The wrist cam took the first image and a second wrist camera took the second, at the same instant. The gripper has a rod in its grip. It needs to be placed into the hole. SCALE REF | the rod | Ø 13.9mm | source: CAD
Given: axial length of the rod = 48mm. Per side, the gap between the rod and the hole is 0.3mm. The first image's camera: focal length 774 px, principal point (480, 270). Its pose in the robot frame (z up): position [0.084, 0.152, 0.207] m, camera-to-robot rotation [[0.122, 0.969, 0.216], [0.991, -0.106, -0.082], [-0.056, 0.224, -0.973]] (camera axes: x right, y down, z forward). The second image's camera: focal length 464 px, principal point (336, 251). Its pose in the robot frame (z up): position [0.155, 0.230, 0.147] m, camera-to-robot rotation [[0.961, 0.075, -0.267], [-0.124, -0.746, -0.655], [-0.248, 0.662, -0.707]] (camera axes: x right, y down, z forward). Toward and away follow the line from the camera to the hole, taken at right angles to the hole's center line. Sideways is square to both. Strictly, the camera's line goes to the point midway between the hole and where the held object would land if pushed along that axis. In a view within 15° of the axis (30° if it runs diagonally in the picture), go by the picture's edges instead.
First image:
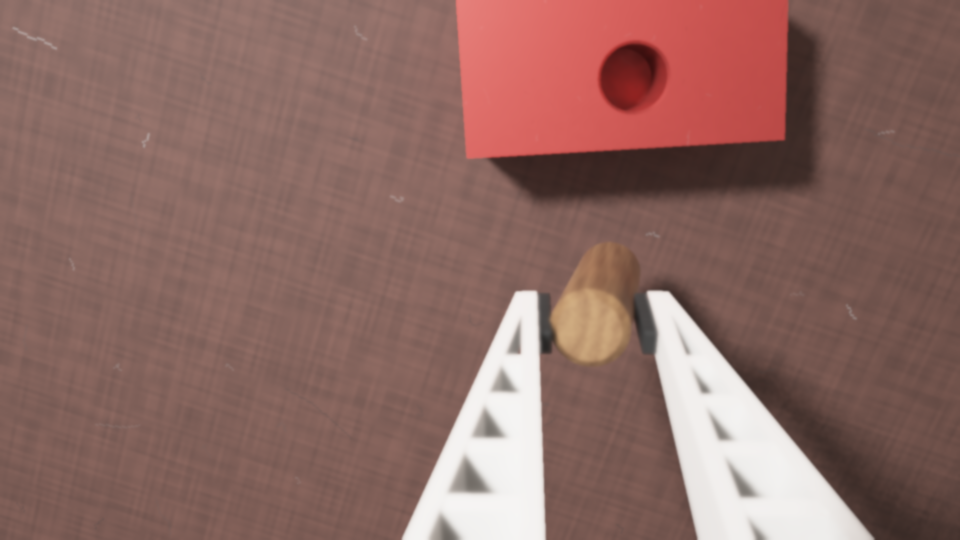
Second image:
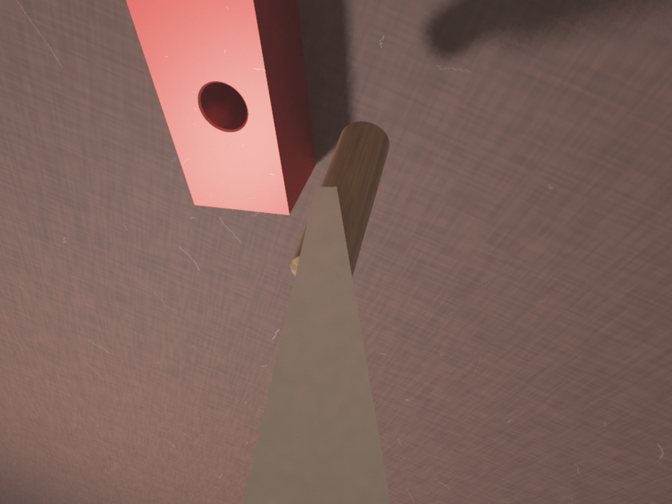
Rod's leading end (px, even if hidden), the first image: (609, 270)
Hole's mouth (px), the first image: (634, 77)
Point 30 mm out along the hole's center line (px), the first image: (657, 74)
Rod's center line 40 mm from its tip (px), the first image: (593, 318)
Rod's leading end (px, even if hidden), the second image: (365, 138)
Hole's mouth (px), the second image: (222, 107)
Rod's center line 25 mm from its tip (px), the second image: (344, 203)
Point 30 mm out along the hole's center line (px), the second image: (171, 161)
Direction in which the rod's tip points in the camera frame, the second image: [0.25, -0.78, 0.57]
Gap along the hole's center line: 1.1 mm
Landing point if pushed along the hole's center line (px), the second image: (366, 136)
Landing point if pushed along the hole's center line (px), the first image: (609, 269)

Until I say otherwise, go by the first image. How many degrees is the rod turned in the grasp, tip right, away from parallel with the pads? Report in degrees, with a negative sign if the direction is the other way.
+10

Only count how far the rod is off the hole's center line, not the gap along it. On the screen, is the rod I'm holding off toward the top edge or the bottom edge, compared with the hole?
bottom

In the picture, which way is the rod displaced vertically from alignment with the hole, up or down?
Down

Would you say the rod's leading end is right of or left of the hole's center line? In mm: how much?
Left, 3.8 mm

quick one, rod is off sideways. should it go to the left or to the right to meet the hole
to the right

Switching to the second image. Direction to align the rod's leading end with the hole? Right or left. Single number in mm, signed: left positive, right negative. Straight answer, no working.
+37.7

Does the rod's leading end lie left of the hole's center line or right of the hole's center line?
Right
